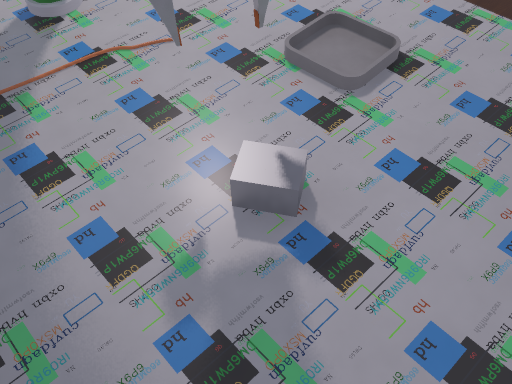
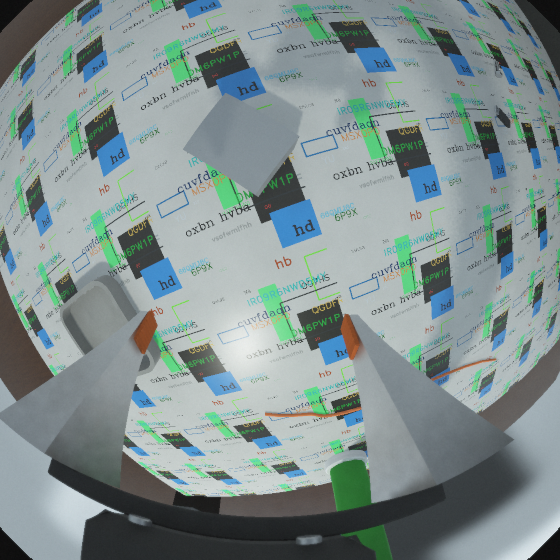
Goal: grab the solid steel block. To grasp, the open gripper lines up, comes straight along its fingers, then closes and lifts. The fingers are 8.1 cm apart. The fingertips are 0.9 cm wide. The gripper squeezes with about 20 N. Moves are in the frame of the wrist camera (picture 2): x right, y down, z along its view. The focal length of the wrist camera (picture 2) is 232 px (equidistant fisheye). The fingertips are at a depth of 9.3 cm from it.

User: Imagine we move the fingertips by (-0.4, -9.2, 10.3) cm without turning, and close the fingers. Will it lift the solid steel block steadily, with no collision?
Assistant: No
